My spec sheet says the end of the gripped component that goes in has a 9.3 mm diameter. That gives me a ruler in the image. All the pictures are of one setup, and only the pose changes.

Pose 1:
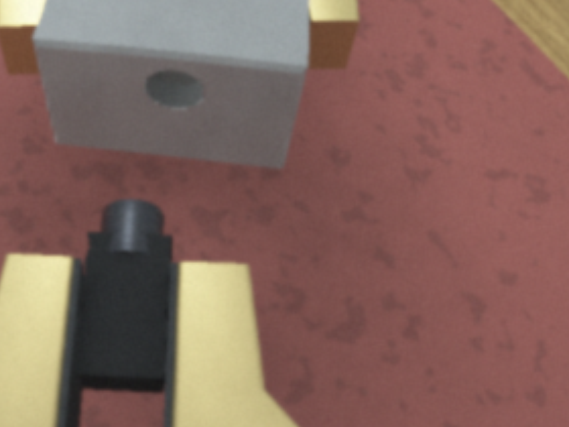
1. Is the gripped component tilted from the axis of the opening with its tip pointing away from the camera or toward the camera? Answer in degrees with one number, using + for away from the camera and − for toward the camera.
1

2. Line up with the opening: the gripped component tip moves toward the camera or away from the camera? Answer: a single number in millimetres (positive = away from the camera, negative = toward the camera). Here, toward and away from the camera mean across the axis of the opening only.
4.4
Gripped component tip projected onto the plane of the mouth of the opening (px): (158, 71)

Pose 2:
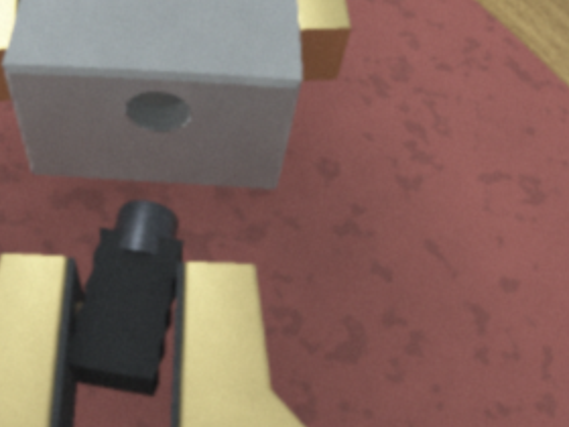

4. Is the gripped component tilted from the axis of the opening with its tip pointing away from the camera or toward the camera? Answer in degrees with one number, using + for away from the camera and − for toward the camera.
2

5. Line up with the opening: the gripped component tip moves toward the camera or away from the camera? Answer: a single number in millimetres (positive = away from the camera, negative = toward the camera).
-1.6
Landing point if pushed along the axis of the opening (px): (158, 118)

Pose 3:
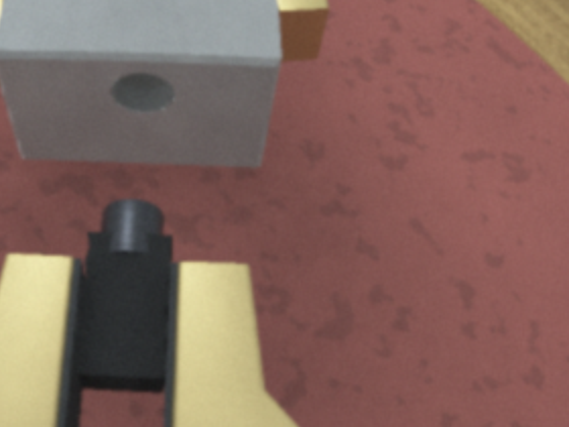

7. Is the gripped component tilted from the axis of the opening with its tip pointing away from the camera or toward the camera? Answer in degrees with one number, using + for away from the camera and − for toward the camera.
0

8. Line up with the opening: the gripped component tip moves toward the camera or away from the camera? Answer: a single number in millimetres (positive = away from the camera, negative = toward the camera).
0.0
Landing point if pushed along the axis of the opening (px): (142, 93)

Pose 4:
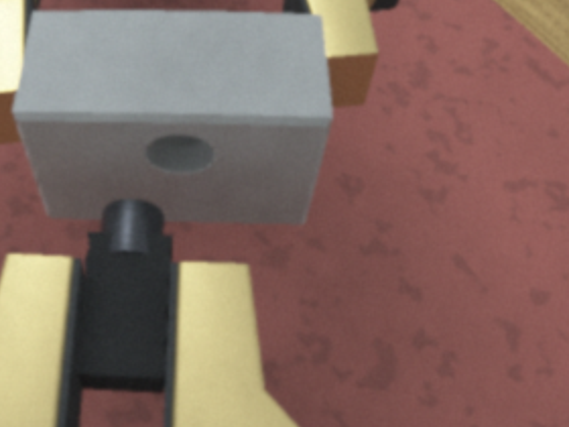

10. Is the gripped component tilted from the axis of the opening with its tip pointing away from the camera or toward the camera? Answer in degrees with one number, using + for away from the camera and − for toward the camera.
0

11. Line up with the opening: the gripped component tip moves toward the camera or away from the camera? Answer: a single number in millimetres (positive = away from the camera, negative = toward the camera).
-3.4
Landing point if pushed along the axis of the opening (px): (137, 164)

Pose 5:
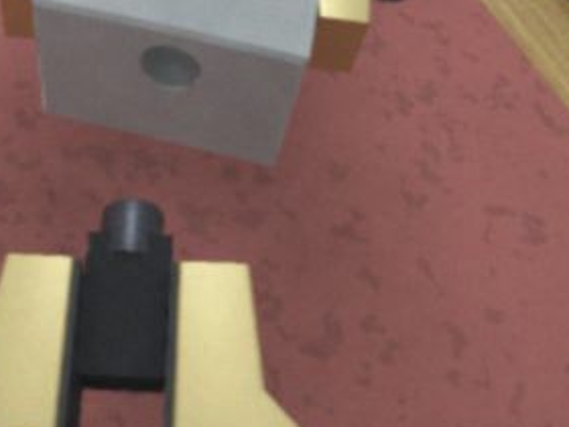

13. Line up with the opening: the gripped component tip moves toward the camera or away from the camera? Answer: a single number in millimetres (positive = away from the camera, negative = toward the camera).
-1.3
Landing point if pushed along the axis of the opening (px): (176, 75)
